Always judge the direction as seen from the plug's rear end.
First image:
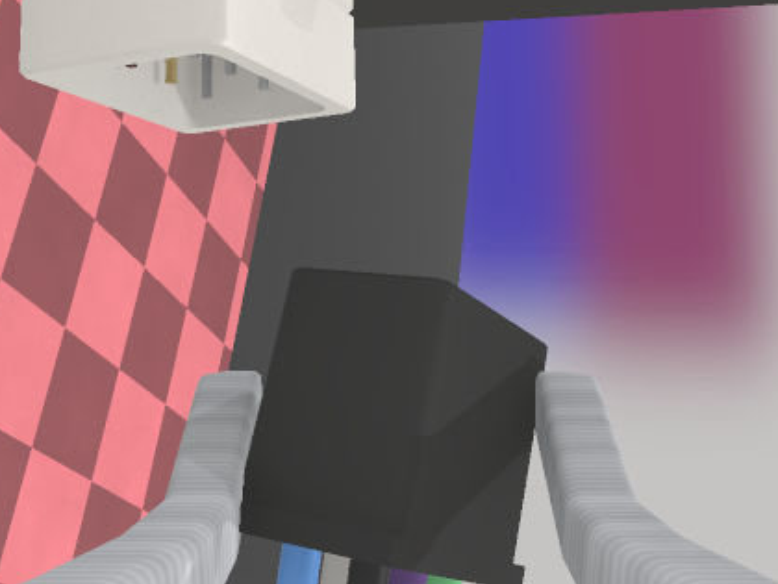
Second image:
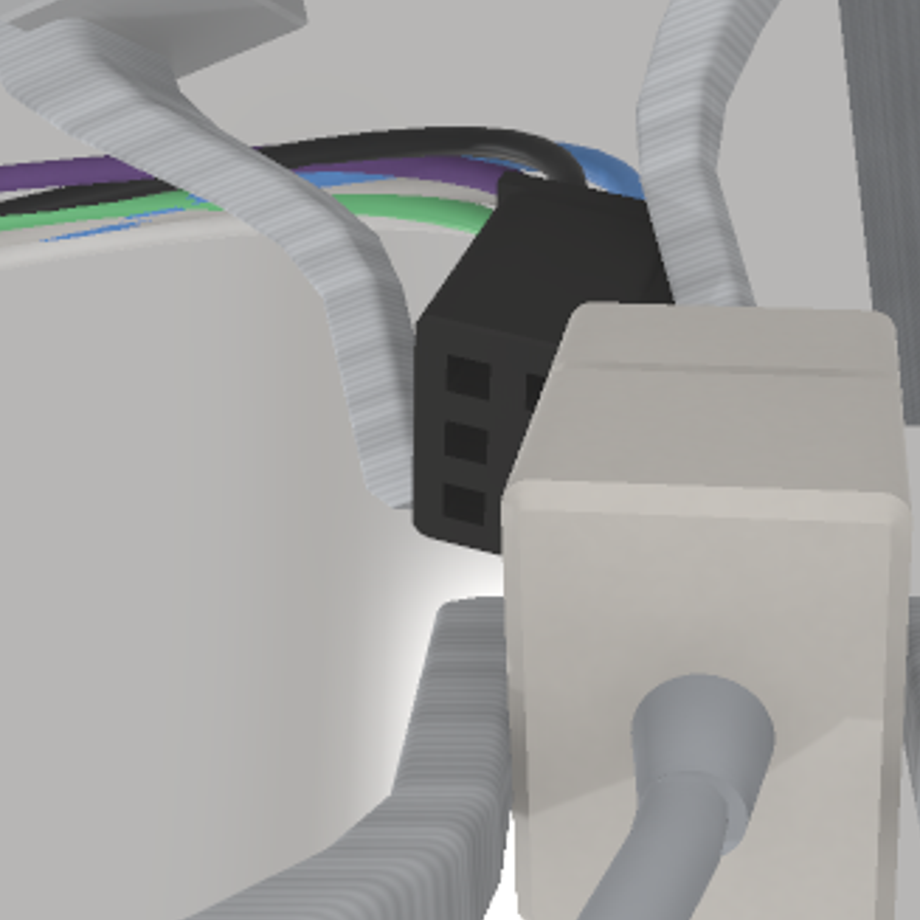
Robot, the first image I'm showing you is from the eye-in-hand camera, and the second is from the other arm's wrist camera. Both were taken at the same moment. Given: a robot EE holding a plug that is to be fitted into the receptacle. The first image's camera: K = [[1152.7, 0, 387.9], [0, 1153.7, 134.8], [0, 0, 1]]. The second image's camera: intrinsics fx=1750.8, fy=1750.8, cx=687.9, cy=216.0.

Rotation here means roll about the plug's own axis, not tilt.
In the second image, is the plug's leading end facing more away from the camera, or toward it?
Toward

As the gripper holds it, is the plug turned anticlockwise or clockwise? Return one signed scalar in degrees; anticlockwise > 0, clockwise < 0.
30
